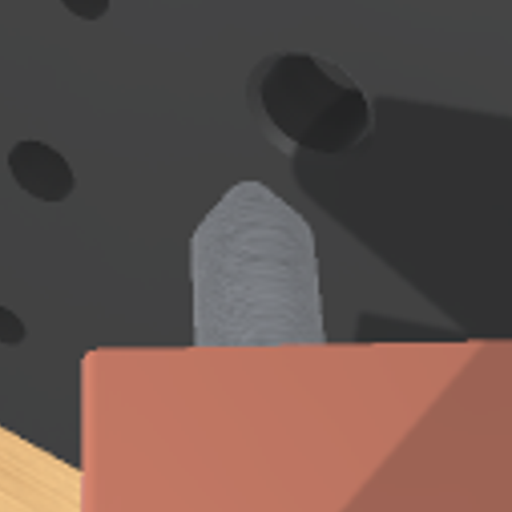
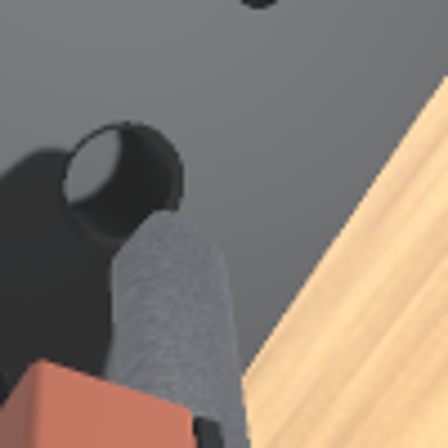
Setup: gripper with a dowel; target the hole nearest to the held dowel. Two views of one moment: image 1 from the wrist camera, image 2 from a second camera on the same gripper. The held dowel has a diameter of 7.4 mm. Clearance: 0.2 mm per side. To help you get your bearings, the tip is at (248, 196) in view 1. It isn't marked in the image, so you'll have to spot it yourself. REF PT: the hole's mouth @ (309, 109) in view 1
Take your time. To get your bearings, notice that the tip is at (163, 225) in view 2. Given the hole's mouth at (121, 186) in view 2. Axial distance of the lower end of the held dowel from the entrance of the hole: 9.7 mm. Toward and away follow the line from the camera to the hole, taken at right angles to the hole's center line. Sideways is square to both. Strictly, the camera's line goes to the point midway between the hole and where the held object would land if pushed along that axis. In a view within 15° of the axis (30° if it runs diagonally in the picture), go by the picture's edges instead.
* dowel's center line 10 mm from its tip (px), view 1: (257, 311)
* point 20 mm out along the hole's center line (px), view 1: (172, 298)
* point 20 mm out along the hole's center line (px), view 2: (215, 271)
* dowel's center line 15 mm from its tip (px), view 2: (180, 393)
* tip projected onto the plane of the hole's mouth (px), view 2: (121, 187)
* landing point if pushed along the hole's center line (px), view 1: (311, 110)

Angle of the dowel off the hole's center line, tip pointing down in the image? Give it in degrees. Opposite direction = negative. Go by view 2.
-25

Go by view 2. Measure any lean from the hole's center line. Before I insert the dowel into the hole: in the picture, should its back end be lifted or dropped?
Lifted

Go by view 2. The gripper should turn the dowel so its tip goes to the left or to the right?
So the tip goes to the left.

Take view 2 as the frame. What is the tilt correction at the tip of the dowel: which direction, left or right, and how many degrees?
Left, 12°

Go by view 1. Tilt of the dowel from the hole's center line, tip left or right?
left
